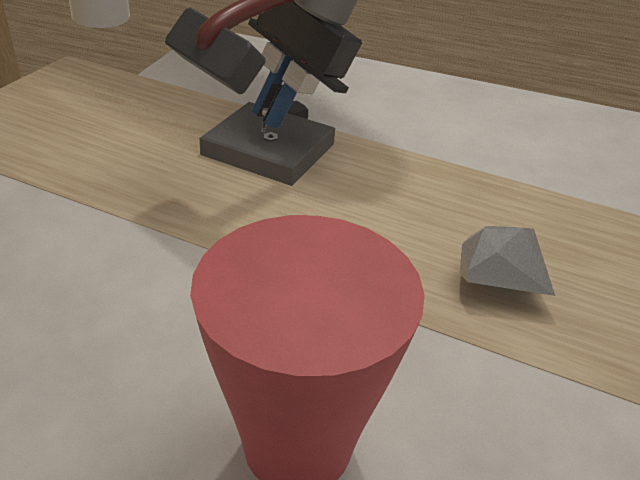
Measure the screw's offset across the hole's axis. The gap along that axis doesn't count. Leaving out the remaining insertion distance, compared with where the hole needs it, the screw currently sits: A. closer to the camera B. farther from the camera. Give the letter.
A
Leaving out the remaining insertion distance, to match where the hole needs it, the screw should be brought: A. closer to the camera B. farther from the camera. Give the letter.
B
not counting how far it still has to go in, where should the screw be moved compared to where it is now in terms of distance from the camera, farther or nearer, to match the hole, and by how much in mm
farther, 6 mm
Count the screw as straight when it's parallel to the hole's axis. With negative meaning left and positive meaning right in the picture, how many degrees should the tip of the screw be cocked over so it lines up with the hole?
9°
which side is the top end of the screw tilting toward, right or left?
right
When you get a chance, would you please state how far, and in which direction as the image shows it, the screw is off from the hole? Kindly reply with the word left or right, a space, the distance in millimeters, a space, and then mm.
left 7 mm
